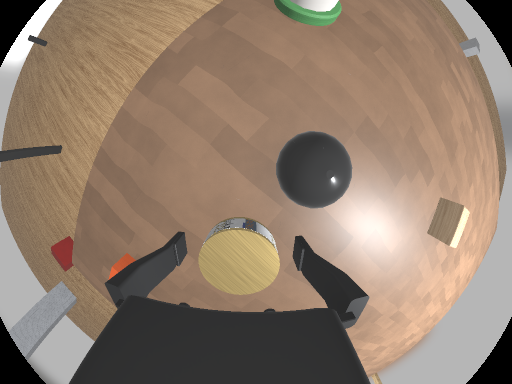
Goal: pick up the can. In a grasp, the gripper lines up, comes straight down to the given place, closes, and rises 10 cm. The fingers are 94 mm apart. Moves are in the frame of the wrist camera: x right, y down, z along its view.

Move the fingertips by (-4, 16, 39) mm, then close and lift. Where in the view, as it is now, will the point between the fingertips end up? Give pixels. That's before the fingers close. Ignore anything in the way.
(239, 249)

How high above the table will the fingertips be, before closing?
19 mm

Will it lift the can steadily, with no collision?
Yes

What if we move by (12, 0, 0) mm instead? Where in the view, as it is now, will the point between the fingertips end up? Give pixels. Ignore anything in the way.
(252, 246)

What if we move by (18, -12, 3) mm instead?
(260, 231)

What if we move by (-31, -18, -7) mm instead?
(200, 226)

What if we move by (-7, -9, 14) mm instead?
(232, 232)
